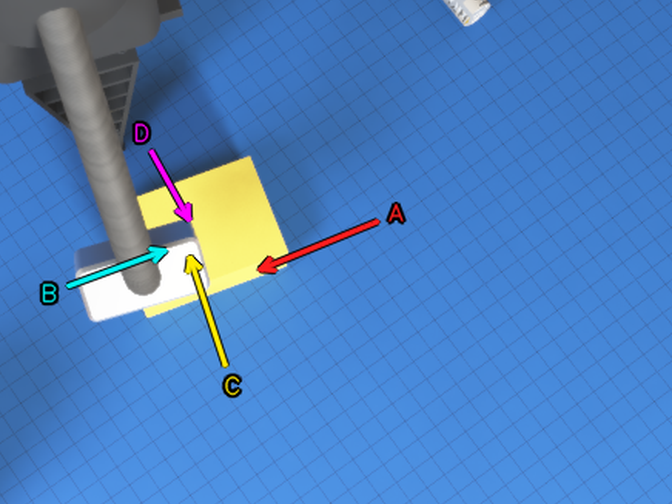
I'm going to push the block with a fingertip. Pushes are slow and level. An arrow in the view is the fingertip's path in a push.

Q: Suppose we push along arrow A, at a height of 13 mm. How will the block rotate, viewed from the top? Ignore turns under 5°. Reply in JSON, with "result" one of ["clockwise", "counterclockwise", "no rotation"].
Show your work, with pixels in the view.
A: The push goes from [376, 221] to [260, 269].
In the view, it goes mostly left.
The center of mass is at [198, 237].
The push's line passes below the center of mass.
Pushing left, below the center of mass, turns it clockwise.
Answer: {"result": "clockwise"}
